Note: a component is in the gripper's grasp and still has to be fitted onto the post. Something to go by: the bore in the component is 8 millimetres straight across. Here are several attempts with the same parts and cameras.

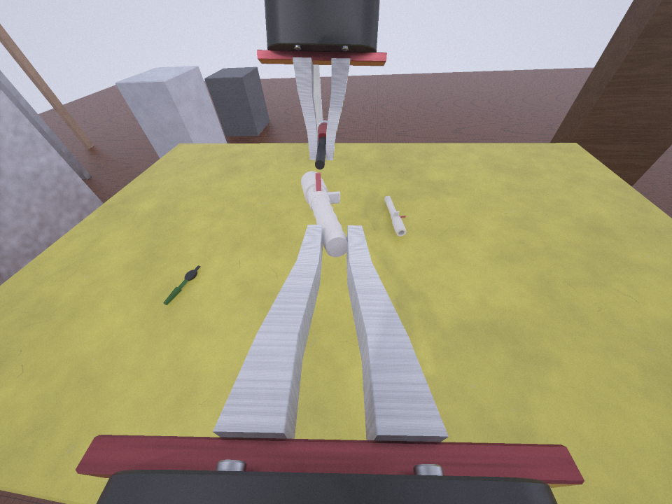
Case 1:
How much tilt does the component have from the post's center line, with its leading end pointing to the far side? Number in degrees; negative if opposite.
+11
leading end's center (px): (311, 181)

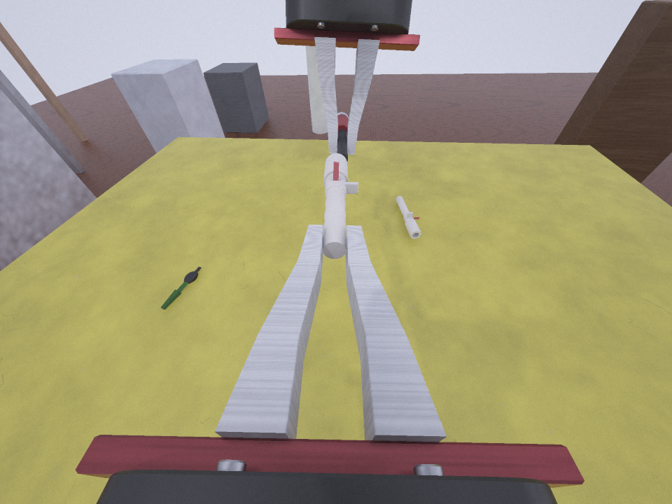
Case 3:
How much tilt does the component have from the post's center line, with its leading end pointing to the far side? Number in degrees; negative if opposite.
0
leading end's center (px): (336, 164)

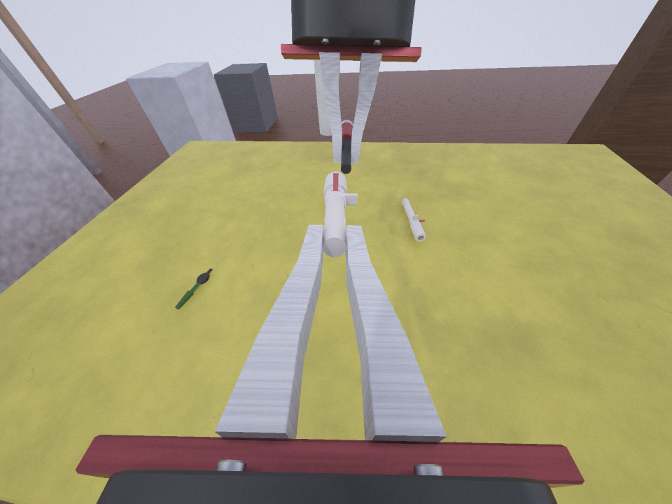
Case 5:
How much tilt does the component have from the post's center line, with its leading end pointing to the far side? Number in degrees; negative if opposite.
+10
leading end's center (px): (335, 181)

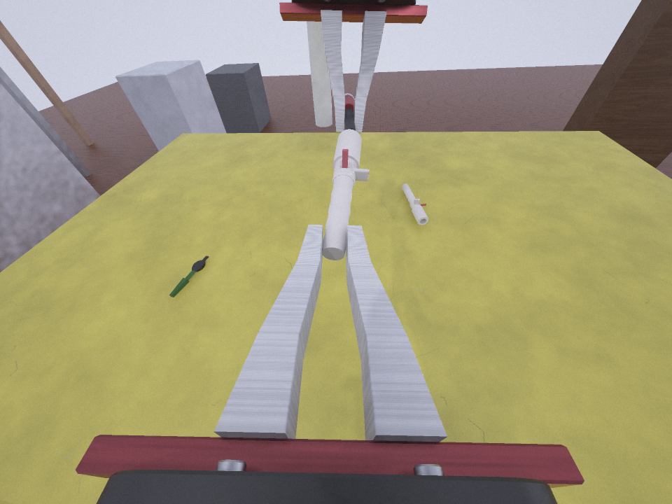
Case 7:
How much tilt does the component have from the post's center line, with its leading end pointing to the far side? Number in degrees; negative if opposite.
-11
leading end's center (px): (349, 140)

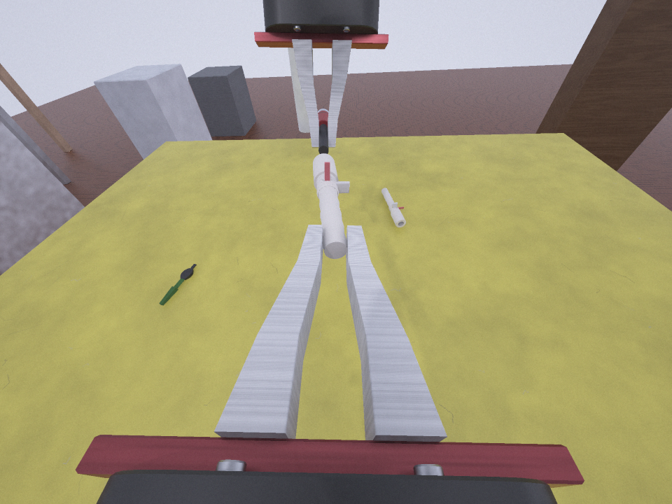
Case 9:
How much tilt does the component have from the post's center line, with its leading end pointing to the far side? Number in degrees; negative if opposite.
0
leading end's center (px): (323, 164)

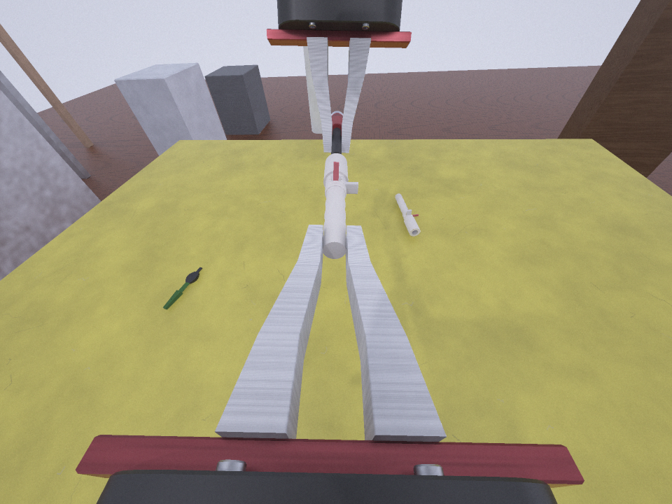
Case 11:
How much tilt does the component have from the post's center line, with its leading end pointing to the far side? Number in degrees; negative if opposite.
0
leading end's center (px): (336, 164)

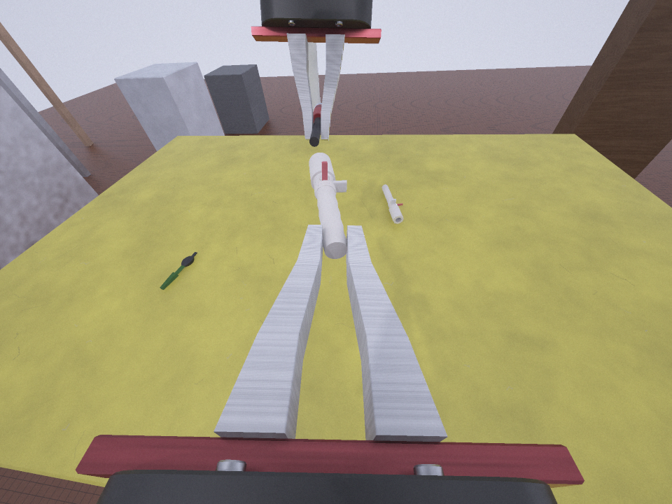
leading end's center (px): (319, 163)

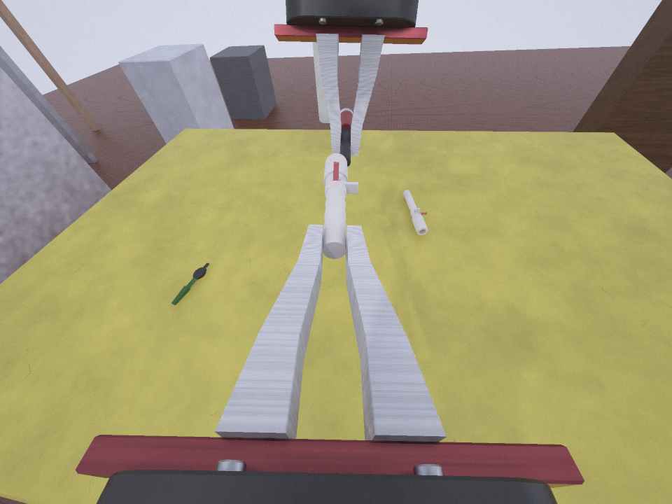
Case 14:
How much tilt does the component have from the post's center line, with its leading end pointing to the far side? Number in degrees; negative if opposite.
+3
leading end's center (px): (336, 164)
